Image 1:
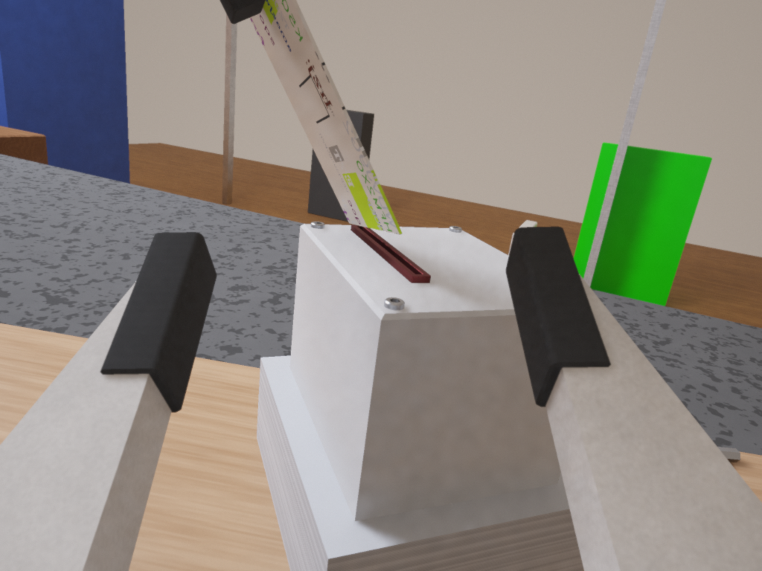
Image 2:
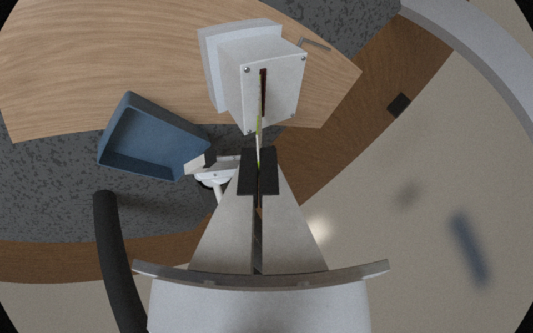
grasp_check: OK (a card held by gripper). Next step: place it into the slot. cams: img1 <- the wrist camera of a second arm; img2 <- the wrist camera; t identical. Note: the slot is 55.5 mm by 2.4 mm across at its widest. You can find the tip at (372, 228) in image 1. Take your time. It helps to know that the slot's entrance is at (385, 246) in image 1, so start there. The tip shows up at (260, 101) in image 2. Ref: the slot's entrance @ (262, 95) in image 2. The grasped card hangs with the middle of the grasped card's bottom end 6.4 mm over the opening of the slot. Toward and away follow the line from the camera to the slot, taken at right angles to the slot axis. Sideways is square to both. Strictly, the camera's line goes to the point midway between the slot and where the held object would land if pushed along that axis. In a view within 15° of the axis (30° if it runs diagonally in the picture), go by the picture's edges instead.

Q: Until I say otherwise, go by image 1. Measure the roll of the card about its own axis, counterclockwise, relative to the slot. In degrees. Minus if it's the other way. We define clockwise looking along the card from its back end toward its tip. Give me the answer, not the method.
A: 0.0
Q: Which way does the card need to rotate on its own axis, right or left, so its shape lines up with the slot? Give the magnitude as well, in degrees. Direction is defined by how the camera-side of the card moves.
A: 0.0 degrees
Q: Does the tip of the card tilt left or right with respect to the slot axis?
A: right
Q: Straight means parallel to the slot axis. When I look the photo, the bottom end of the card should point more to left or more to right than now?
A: left
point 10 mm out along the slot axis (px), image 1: (389, 217)
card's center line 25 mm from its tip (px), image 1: (339, 158)
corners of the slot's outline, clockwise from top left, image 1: (356, 225), (362, 225), (423, 274), (415, 274)
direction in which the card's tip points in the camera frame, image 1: [0.42, 0.86, 0.30]
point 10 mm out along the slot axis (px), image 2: (268, 101)
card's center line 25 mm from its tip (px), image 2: (260, 115)
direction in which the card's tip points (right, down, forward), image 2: [-0.01, -0.74, 0.67]
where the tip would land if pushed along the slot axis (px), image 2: (257, 97)
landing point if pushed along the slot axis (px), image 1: (370, 246)
